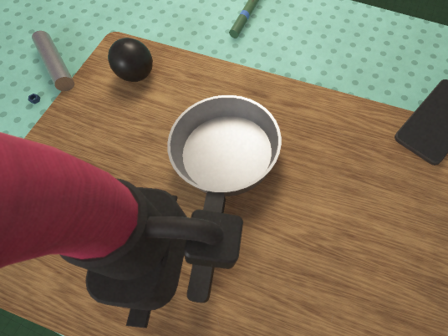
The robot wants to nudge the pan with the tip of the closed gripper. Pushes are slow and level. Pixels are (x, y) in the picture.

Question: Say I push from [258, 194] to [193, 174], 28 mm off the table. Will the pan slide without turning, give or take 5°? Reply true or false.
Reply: false
